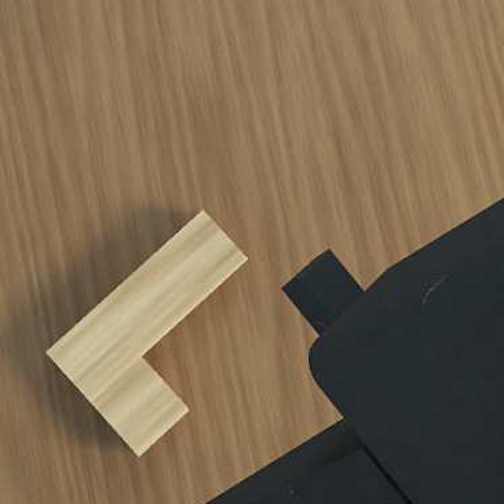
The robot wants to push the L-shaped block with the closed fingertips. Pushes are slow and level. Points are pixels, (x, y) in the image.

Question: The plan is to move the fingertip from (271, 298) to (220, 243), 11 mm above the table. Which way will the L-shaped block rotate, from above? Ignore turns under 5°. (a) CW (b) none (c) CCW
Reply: c
